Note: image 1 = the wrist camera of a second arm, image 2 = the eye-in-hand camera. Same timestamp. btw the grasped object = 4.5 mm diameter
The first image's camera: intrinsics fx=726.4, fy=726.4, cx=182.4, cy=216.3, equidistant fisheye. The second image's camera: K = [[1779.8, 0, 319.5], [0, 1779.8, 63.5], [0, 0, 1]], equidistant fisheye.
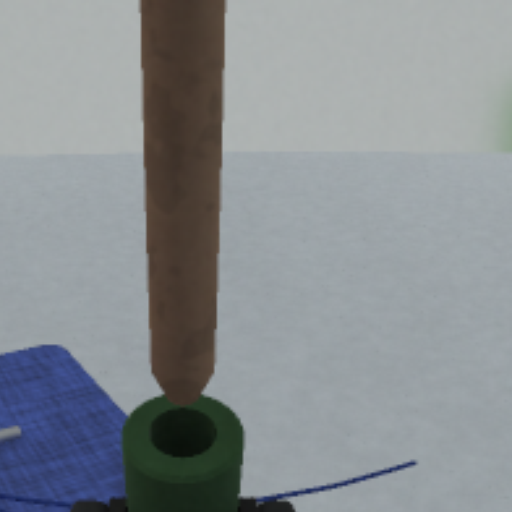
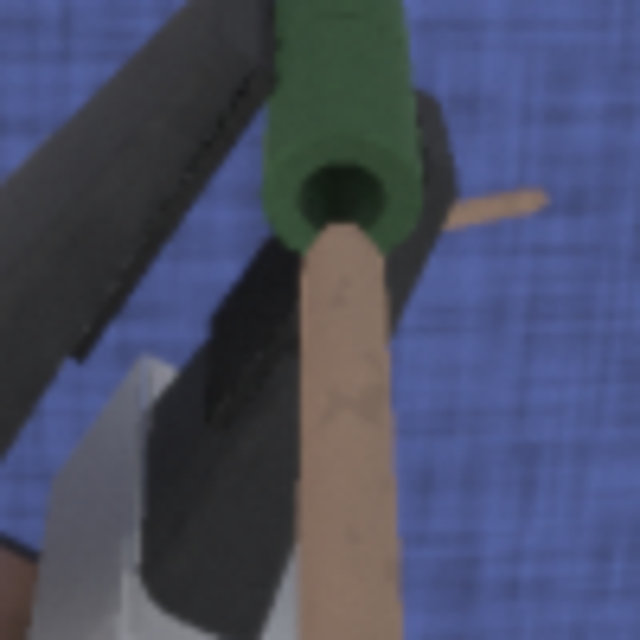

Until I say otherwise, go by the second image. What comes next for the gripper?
It's lined up and straight, so push it straight in.
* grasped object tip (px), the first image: x=182, y=393
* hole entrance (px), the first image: x=182, y=432
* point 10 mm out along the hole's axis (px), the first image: x=182, y=333
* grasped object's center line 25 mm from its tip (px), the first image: x=182, y=58
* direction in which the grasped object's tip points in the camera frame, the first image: [0.00, 0.85, 0.52]
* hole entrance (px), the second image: x=342, y=200
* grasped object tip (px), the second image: x=342, y=241
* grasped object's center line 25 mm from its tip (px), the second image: x=348, y=549
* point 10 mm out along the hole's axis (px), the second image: x=344, y=300
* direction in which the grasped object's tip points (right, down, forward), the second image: [0.00, -0.47, 0.88]
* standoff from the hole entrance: 4.3 mm
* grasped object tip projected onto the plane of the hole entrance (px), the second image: x=342, y=200
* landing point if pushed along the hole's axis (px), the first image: x=182, y=432
